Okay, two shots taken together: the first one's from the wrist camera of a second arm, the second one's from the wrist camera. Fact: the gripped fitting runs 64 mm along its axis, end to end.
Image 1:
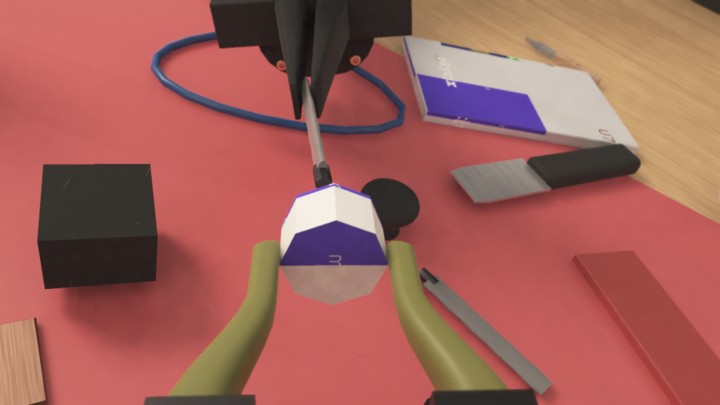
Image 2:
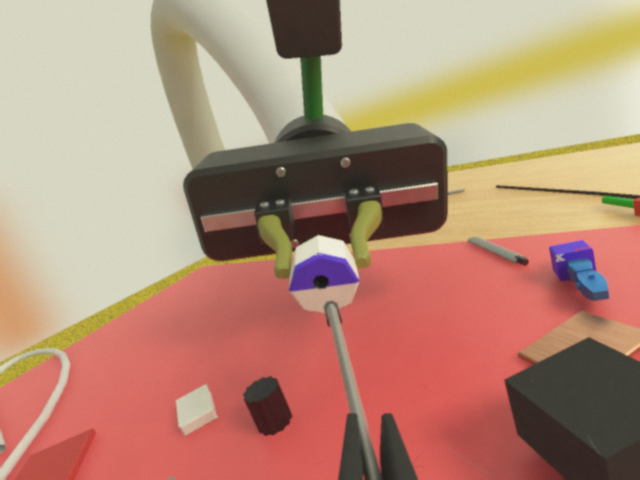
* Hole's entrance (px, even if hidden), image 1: [335, 216]
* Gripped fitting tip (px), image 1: [324, 184]
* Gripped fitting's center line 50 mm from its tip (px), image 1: [308, 104]
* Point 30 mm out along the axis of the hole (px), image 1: [332, 158]
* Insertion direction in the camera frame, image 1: [0.07, 0.56, -0.82]
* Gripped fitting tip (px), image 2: [330, 306]
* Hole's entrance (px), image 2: [321, 282]
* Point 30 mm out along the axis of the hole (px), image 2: [323, 337]
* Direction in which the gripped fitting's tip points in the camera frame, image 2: [-0.11, -0.39, 0.91]
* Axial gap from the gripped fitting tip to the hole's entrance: 15.4 mm
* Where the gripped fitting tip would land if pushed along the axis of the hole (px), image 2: [328, 281]
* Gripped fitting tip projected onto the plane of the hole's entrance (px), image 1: [325, 216]
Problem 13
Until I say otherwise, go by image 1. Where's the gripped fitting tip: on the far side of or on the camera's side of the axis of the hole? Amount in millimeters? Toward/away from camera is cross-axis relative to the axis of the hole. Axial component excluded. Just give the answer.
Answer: Camera's side, 0.1 mm
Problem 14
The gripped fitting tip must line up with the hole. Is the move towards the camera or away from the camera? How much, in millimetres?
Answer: Away, 0.1 mm
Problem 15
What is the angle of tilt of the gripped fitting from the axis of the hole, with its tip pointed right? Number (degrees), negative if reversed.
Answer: +5.1
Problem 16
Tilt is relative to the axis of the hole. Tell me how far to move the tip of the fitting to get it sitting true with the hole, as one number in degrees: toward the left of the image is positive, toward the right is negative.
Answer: 5.1°
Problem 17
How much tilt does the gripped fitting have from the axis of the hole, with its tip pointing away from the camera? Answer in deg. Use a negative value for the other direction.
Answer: +1.4
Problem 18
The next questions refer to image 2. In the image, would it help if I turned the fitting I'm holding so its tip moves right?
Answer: Yes
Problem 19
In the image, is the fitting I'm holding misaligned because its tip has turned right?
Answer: No
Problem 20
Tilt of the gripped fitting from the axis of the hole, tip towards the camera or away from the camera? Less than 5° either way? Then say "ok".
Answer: ok
